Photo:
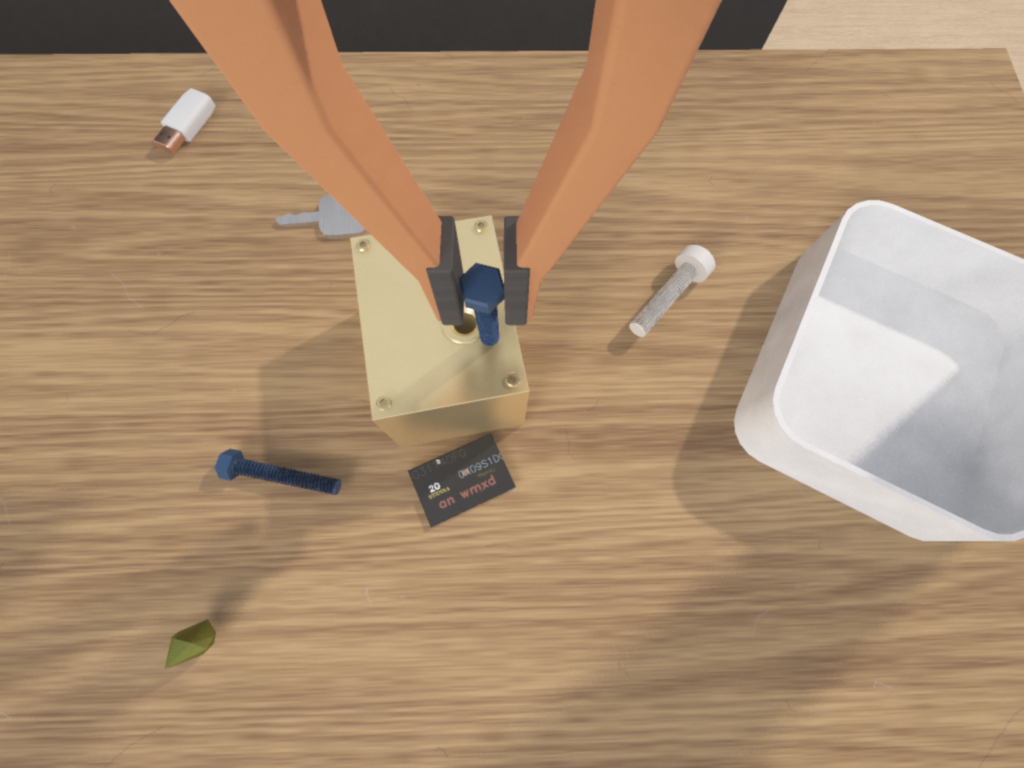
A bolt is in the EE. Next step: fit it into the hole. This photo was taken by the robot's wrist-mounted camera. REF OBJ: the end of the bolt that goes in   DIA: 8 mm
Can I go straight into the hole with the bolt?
Not yet. Tilt the bolt's tail end 6° away from the camera, pivoting on its lower end. Move the bolt 9 mm left and 8 mm away from the camera. Then push it straight in.
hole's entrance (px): (464, 321)
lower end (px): (489, 337)
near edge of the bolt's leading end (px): (491, 346)
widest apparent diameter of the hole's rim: 24 px
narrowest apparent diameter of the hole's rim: 22 px
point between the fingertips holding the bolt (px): (484, 301)
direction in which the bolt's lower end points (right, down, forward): [0.00, 0.18, 0.98]
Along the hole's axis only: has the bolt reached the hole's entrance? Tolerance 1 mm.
yes
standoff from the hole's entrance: 1 mm
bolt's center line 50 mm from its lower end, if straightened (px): (485, 275)
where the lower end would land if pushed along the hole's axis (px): (489, 337)
